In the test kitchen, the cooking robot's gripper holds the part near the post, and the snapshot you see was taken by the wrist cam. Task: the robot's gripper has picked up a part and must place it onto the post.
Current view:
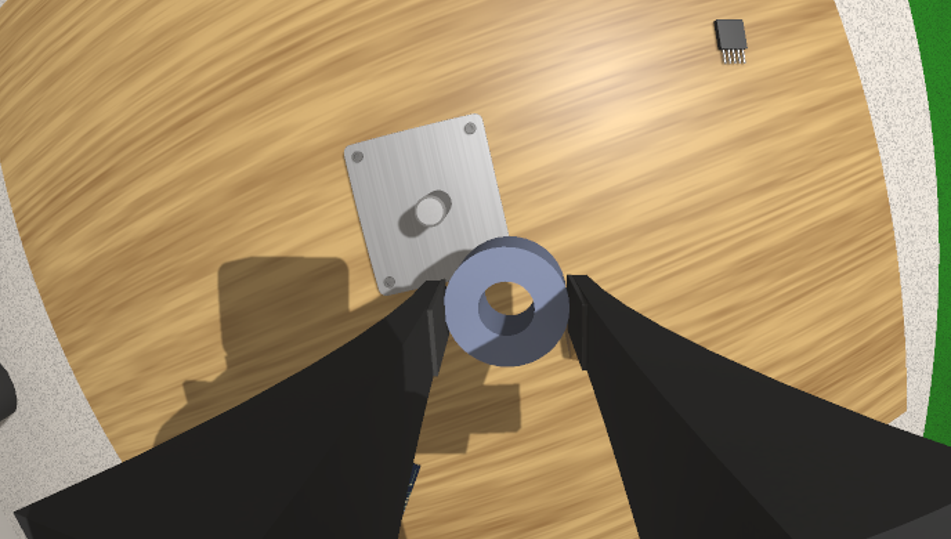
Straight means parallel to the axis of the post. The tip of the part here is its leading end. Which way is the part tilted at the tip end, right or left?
Right
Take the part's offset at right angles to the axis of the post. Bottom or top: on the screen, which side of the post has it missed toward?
bottom
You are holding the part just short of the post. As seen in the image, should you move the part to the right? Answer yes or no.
No
